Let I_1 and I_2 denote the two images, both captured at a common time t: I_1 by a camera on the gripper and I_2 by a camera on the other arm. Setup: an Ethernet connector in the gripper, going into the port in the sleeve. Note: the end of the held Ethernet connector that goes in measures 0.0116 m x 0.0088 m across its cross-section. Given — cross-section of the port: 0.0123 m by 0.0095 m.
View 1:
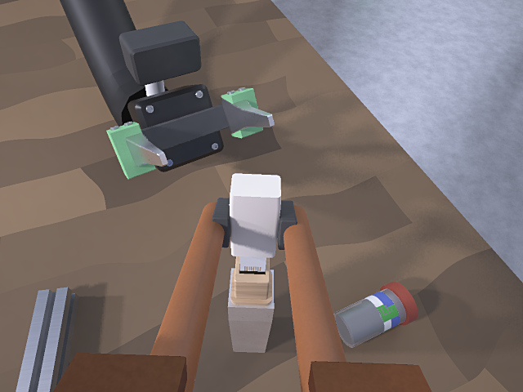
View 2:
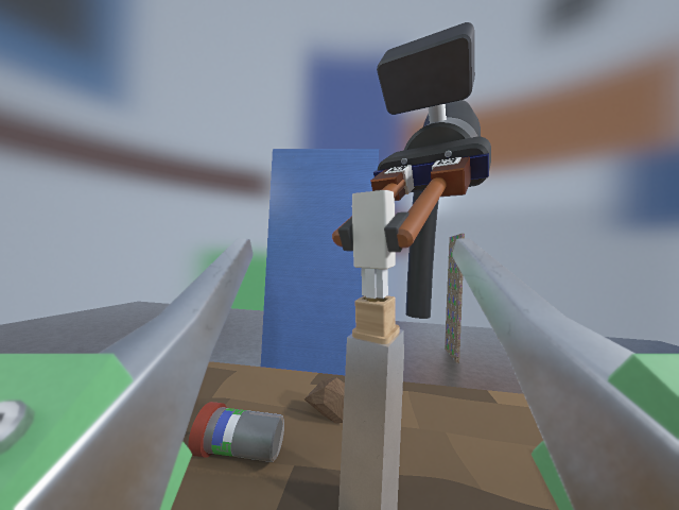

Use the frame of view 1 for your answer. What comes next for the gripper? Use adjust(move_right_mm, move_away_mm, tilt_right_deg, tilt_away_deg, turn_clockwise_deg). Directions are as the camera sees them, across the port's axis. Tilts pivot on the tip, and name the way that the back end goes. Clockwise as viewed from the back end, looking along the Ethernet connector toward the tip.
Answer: adjust(0.0, -0.1, 0, 0, 0)
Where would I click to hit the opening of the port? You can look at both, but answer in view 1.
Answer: [252, 267]
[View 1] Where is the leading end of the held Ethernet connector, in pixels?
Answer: [252, 265]
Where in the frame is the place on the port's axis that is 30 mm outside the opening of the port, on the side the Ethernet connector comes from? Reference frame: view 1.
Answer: [254, 226]
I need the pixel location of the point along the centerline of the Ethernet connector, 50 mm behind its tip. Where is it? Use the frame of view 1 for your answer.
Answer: [255, 188]
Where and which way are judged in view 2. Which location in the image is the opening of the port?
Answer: [375, 298]
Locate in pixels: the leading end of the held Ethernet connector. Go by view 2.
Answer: [375, 295]
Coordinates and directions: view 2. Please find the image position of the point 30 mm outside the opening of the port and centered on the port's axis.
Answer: [373, 240]
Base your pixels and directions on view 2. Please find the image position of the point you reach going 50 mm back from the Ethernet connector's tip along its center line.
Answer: [372, 196]
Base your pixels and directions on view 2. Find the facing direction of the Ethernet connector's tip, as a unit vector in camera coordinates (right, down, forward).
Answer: [0.04, 0.99, 0.12]
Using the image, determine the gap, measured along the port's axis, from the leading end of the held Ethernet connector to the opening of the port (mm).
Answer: 1.6 mm
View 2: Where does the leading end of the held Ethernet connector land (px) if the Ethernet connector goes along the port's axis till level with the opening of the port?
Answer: [375, 298]
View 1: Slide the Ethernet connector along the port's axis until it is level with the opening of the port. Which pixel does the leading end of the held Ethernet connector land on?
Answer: [252, 267]
